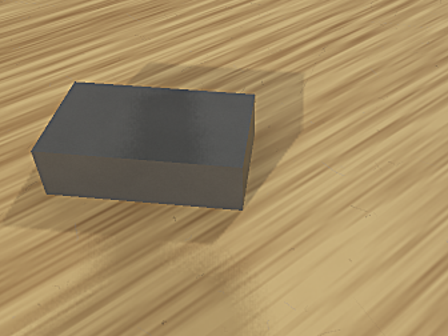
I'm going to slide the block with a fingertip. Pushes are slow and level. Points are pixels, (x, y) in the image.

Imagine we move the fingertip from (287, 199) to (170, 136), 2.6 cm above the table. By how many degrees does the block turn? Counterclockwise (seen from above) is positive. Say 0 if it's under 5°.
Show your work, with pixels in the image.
In the image, it goes mostly left.
The center of mass is at (154, 142). Projected to the push's height, it's at (151, 127).
The push's line passes through the center of mass.
Pushing left, through the center of mass, slides it with almost no turn.
Answer: 0
